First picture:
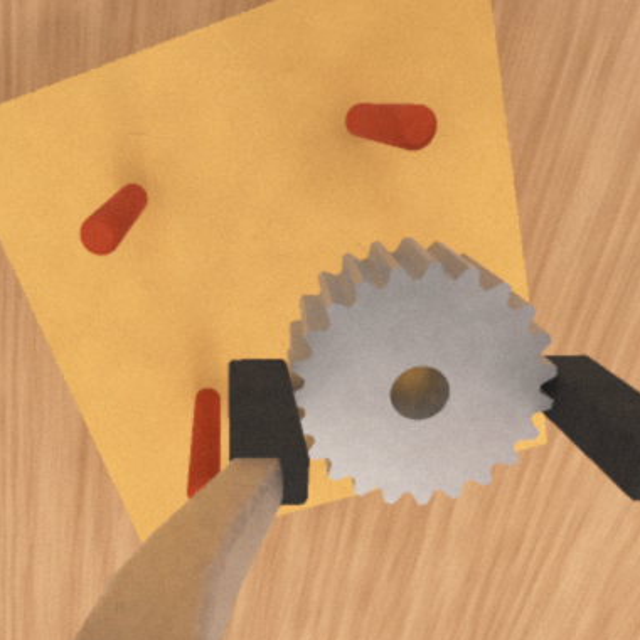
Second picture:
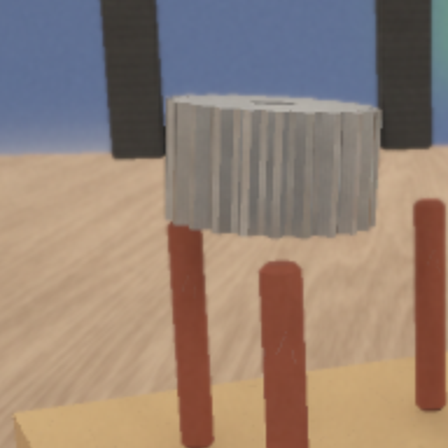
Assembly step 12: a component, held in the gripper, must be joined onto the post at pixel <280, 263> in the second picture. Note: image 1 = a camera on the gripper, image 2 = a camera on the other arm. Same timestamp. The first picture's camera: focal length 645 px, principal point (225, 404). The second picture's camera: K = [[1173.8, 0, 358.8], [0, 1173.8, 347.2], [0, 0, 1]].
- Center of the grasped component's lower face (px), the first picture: (395, 348)
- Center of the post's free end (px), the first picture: (417, 128)
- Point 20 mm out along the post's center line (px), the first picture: (461, 134)
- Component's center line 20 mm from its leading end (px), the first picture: (419, 392)
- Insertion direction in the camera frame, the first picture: [0.00, -0.43, 0.90]
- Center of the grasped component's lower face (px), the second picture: (270, 219)
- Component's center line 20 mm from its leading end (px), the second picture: (274, 105)
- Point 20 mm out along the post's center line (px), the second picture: (274, 128)
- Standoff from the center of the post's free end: 1.6 mm
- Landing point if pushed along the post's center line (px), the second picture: (270, 228)
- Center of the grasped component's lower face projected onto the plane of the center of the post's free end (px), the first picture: (393, 344)
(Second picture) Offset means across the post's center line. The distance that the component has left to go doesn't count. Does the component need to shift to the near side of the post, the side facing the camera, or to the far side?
near
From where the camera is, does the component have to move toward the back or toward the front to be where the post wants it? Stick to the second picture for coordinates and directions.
front
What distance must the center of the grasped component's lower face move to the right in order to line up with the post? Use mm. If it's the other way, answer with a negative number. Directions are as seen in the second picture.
1.3
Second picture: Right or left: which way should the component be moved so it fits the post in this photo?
right
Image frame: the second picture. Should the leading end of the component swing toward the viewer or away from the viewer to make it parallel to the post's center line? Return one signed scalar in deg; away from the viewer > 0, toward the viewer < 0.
-1
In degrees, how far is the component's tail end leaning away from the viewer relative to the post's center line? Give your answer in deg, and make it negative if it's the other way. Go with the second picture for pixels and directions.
-1
